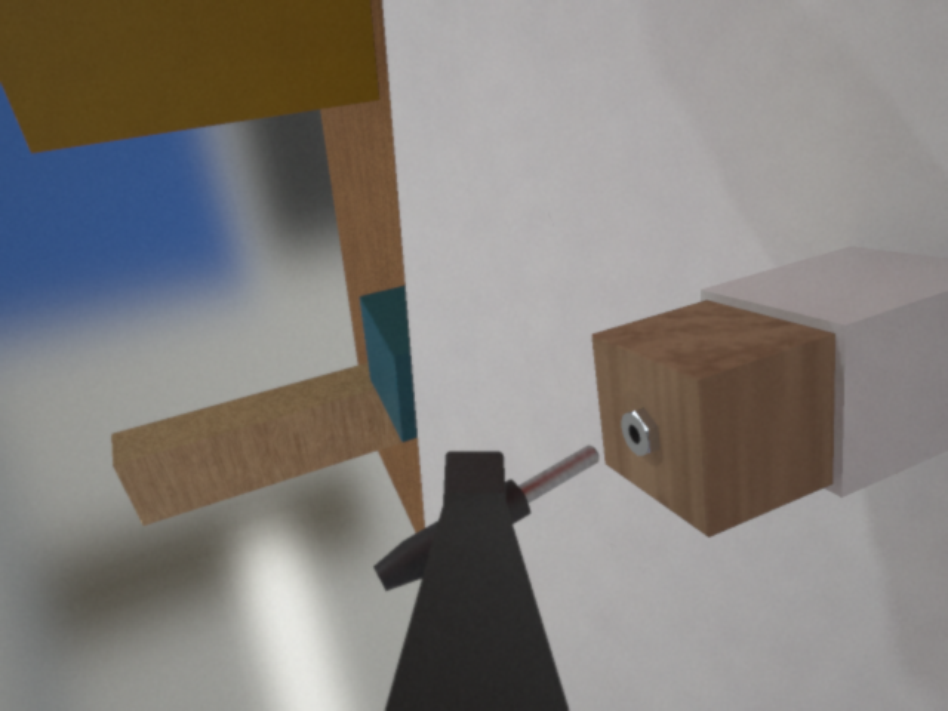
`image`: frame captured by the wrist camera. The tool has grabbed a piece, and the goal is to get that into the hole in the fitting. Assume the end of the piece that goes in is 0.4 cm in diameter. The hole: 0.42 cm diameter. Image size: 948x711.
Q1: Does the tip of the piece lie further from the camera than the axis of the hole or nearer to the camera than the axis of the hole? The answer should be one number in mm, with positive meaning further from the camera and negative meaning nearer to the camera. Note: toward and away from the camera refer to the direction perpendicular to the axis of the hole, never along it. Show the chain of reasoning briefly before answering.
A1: Tip at [595, 452], hole at [634, 434]
Gap along the axis ≈ 10.2 mm
Pushed straight in, it lands at [637, 437]
Its miss has a component of 2.0 px nearer to the camera
Scale that way ≈ 2.38 px/mm
Offset = 2.0 / 2.38 = 0.8 mm
=> -0.8
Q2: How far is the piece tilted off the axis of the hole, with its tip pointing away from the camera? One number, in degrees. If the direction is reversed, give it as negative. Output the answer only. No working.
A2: -5
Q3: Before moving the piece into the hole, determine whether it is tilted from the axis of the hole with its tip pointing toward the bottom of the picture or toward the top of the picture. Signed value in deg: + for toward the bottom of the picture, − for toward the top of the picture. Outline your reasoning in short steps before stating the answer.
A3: Tip at [595, 452]
30 mm back along its center line: [466, 527]
If it were straight, that would be at [458, 501]
The difference has a component of 27.8 px toward the bottom of the picture
At about 5.42 px/mm, that's 27.8 / 5.42 = 5.1 mm
Its back end leans asin(5.1 / 30) = 10° that way, so its tip points toward the top of the picture
=> -10
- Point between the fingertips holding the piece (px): [473, 500]
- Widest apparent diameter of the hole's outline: 21 px
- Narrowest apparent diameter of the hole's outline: 10 px
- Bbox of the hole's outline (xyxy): [628, 424, 640, 444]
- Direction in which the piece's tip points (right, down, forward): [0.86, -0.44, 0.26]
